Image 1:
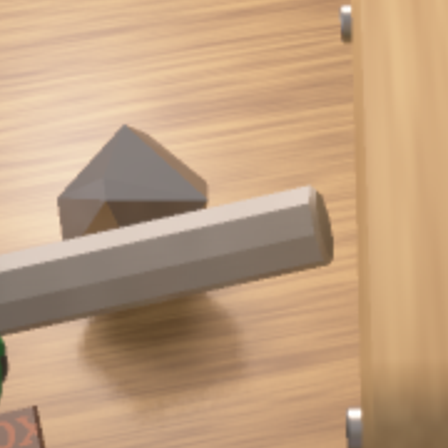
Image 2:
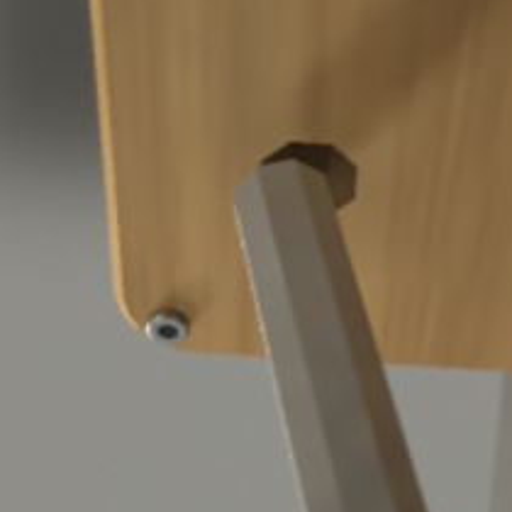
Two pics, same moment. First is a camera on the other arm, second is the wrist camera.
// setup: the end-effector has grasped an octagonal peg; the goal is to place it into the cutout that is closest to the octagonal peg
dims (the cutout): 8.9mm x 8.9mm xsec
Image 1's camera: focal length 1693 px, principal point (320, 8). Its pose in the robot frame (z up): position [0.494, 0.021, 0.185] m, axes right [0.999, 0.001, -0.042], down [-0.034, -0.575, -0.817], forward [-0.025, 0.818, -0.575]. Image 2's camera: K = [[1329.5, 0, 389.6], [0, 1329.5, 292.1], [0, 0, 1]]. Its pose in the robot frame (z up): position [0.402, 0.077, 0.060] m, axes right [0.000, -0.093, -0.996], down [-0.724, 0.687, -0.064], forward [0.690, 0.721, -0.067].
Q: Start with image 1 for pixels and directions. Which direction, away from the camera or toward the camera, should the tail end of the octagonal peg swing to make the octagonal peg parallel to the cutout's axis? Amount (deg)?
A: toward, 8 degrees

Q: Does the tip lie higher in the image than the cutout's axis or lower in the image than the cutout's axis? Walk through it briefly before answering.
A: Tip at (324, 224), cutout at (358, 231)
Gap along the axis ≈ 3.5 mm
Pushed straight in, it lands at (358, 223)
Its miss has a component of 8.7 px up in the image
Scale that way ≈ 9.37 px/mm
Offset = 8.7 / 9.37 = 0.9 mm
Answer: higher

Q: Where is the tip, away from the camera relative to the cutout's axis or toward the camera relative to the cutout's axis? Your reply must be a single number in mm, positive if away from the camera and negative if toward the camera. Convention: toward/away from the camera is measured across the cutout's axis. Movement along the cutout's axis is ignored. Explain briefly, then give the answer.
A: Image 1: tip at (324, 224), cutout at (358, 231)
Image 2: tip at (279, 193), cutout at (308, 180)
Let g be the gap along the axis, d the offset away from image 1's camera, and s the offset downward in image 1
s ≈ -0.9 mm
In image 1 it looks 3.6 mm out along the axis: 1.0 g - 0.01 d = 3.6
In image 2 it looks -2.5 mm across the axis (right is positive): 0.67 d + 0.74 s = -2.5
Solving: g = 3.6 mm, d = -2.7 mm
Answer: -2.7

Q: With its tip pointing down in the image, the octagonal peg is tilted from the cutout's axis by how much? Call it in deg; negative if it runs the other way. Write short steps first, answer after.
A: Tip at (324, 224)
30 mm back along its center line: (61, 282)
If it were straight, that would be at (45, 232)
The difference has a component of 50.8 px down in the image
At about 9.32 px/mm, that's 50.8 / 9.32 = 5.5 mm
Its tail end leans asin(5.5 / 30) = 11° that way, so its tip points up in the image
Answer: -11
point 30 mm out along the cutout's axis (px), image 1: (82, 240)
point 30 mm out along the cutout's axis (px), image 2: (291, 446)
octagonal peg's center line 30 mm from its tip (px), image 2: (351, 464)
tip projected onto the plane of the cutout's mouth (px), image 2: (281, 167)
